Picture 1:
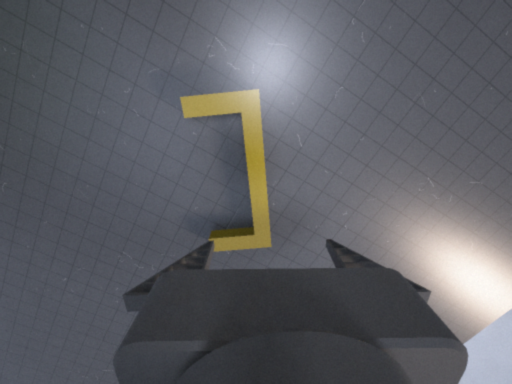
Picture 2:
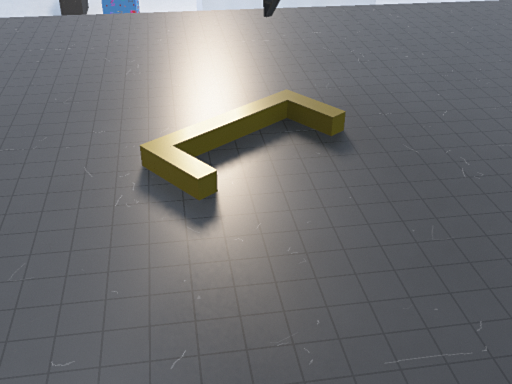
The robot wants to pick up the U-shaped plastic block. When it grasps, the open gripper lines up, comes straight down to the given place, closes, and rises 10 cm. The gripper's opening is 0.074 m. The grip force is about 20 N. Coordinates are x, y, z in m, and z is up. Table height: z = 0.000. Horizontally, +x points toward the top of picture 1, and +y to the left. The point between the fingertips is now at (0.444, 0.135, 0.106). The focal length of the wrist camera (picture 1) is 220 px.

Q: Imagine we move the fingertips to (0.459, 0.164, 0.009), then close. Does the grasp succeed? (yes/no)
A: yes
